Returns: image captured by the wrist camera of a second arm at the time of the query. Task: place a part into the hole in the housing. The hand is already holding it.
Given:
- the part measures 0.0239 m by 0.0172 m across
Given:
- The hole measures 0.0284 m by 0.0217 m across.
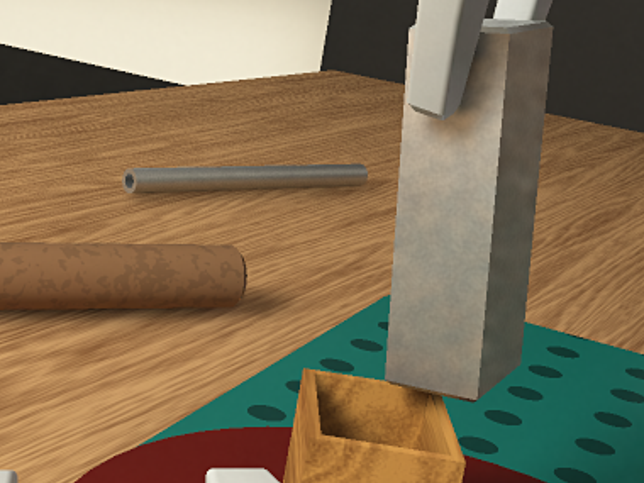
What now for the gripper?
Swing the part's tail end 6.7° right, pivoting on its lower end. Turn it 28.7° counterclockwise, as seen from its tail end. Shift the part 11.7 mm left and 16.6 mm closer to the camera. Then guide it straight in.
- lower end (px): [453, 376]
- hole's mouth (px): [378, 411]
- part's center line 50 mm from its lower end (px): [475, 109]
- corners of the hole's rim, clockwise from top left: [314, 373], [429, 391], [451, 455], [321, 434]
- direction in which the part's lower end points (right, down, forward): [-0.01, 0.97, 0.24]
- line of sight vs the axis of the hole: 68.6°
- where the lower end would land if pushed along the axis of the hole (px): [449, 395]
